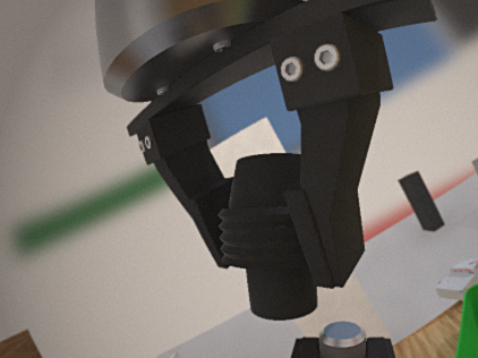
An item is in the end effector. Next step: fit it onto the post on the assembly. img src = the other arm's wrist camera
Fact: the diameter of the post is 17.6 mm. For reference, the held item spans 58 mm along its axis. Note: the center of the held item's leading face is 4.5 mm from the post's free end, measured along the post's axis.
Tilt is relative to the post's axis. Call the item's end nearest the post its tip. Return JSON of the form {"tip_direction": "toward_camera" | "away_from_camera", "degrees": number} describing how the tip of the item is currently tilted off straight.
{"tip_direction": "toward_camera", "degrees": 2}

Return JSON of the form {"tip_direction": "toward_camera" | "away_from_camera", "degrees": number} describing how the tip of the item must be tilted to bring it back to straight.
{"tip_direction": "away_from_camera", "degrees": 2}

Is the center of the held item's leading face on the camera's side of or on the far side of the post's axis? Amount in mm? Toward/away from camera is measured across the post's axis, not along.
14 mm to the far side

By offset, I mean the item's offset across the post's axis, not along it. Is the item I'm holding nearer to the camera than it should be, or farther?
It's farther than it should be.

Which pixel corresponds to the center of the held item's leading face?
[284, 306]

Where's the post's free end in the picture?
[342, 329]

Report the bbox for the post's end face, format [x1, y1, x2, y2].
[323, 321, 360, 339]

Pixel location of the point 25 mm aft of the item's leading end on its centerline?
[279, 246]

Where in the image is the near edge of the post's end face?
[345, 339]

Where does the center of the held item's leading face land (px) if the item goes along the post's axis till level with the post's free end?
[285, 316]

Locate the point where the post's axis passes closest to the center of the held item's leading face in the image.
[341, 319]
